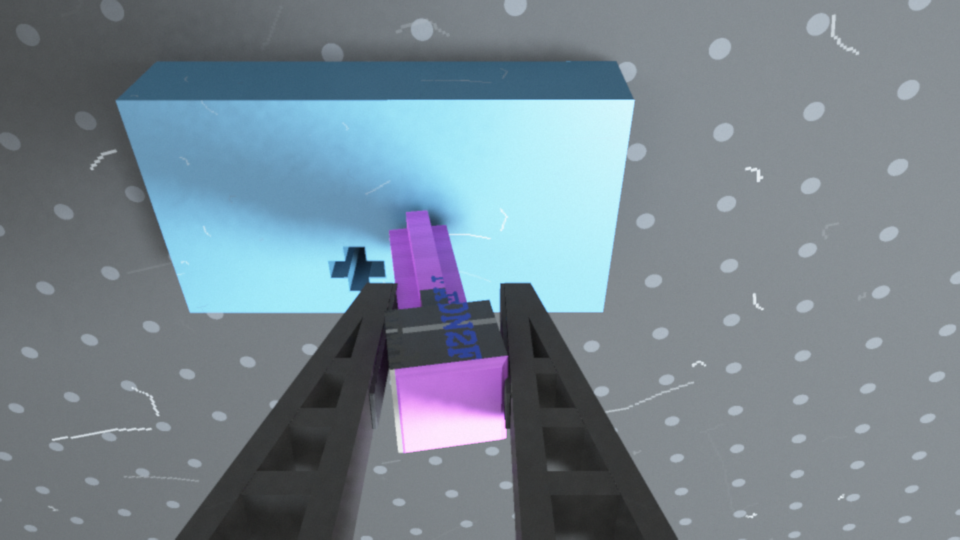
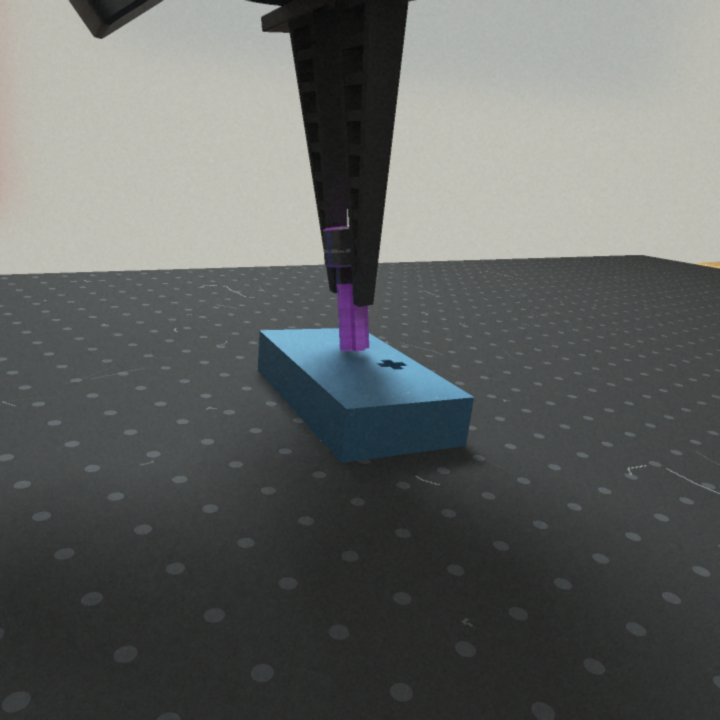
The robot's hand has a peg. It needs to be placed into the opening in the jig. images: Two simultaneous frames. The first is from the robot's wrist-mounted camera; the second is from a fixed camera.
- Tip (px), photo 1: (418, 236)
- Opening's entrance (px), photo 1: (356, 269)
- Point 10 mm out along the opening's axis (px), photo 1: (349, 301)
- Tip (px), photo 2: (354, 349)
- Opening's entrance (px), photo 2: (392, 364)
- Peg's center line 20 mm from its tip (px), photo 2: (352, 299)
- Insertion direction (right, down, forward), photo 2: [-0.10, 0.95, 0.30]
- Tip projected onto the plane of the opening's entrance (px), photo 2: (354, 354)
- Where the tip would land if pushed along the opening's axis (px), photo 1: (419, 229)
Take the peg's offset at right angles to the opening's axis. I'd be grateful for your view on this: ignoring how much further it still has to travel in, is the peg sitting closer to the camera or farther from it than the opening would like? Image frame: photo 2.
farther
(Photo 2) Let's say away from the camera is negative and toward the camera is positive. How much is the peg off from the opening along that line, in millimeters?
-7 mm
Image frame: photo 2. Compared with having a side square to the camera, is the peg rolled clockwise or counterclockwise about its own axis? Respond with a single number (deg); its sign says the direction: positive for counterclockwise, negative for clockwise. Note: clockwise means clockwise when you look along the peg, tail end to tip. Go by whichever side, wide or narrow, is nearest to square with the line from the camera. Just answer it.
25
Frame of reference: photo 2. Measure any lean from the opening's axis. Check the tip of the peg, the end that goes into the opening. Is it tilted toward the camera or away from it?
Toward the camera
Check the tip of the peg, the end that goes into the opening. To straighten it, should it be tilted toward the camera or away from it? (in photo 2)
Away from it
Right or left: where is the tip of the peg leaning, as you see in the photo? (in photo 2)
right
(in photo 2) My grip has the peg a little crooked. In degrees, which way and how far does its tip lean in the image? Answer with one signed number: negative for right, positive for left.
-8°
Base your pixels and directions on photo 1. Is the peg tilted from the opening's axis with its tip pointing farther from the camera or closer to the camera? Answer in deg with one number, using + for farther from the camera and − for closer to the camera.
6
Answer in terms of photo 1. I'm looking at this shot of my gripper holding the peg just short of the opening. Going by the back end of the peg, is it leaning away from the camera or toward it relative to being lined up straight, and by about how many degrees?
Toward the camera, 6°
